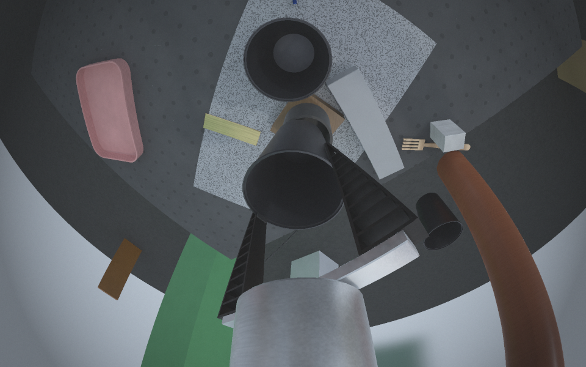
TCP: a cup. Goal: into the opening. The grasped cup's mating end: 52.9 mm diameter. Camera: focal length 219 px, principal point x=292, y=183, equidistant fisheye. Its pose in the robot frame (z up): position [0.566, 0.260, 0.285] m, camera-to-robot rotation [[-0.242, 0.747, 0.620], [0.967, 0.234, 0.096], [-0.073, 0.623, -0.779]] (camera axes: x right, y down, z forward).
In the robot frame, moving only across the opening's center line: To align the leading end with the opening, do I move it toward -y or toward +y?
+y

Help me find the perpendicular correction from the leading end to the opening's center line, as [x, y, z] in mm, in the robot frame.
[2.5, 8.1, 0.0]

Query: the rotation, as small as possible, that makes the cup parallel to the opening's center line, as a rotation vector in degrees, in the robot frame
[0, 0, 0]

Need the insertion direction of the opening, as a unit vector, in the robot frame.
[0.00, 0.00, -1.00]

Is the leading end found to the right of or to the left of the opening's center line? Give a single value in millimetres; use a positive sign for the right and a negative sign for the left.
-7.4

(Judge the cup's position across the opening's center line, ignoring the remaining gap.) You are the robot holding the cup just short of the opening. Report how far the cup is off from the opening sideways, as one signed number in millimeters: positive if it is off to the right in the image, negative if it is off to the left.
-7.4 mm

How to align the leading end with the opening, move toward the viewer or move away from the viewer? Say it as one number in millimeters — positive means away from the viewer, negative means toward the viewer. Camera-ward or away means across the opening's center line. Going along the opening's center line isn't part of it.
4.0

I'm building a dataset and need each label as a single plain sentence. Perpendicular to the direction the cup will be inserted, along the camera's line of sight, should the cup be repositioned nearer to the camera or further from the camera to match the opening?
It should be repositioned further from the camera.

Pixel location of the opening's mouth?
x=306, y=139

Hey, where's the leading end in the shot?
x=299, y=142

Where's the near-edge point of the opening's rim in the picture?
x=308, y=117

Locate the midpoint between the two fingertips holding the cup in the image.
x=293, y=175

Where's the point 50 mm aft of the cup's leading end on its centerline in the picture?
x=296, y=169

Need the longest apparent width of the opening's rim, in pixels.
48 px

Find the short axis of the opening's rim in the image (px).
42 px

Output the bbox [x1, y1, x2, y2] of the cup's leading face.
[275, 119, 323, 163]

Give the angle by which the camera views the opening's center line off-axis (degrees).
27°

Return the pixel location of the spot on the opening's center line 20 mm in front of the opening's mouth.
x=305, y=148

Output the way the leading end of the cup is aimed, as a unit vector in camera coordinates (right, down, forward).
[0.07, -0.62, 0.78]

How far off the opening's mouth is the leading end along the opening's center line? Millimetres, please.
Can't tell exactly at this size: roughly 0 to 21 mm. A closer look would help.

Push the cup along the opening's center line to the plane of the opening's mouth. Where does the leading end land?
x=299, y=136
